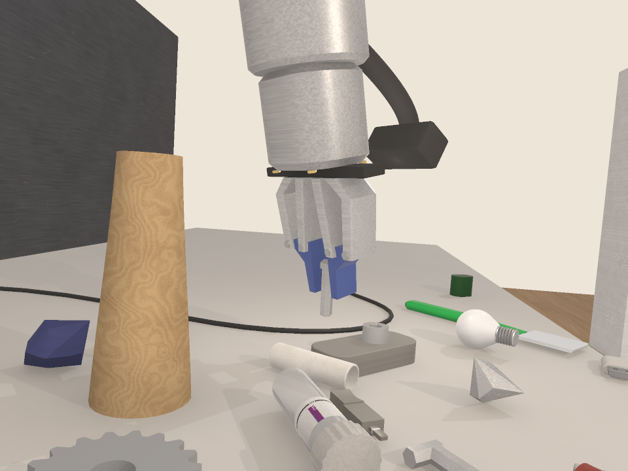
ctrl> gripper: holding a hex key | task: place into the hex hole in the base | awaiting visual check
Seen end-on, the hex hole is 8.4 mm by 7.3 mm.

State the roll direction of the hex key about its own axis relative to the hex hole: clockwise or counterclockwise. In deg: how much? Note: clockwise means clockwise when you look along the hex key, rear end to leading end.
Can't tell exactly from this view: probably between 15 degrees clockwise and 24 degrees counterclockwise. I'd look again from closer, or from another side.
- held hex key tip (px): (325, 314)
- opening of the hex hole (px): (375, 325)
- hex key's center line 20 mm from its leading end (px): (327, 284)
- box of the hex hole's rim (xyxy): [369, 323, 382, 327]
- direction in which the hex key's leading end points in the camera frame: [-0.04, 0.98, 0.17]
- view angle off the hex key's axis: 71 degrees
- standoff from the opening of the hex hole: 1.1 mm
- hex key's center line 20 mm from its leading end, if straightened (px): (327, 284)
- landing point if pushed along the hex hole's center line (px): (325, 316)
